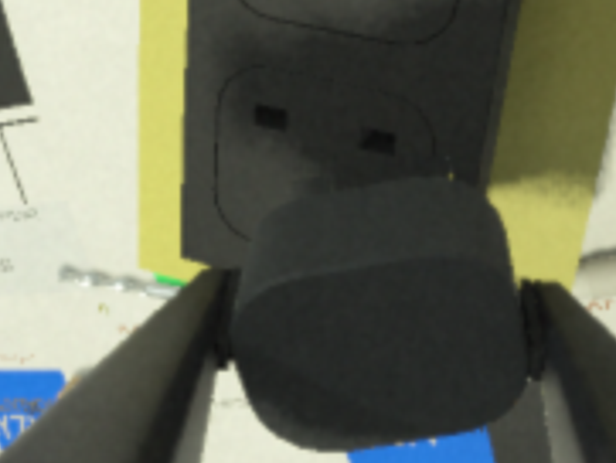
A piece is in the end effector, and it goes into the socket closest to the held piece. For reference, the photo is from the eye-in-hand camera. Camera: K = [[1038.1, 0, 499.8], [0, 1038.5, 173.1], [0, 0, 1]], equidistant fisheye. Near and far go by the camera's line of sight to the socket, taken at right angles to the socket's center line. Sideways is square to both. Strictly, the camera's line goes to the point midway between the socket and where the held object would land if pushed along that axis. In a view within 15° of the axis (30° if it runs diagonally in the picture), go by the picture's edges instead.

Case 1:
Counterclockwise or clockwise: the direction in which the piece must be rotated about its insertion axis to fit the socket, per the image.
clockwise
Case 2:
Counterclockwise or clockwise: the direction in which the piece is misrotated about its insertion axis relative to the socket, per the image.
counterclockwise
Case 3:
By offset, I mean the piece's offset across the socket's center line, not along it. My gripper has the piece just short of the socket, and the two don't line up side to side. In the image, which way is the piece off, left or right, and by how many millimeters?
Right, 15.1 mm
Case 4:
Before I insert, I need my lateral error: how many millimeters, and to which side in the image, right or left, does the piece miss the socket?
15.1 mm, right
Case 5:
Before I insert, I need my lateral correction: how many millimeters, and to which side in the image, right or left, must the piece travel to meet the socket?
15.1 mm, left
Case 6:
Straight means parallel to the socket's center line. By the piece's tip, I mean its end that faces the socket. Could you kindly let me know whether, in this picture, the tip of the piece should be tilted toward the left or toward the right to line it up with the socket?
The tip should be tilted toward the right.
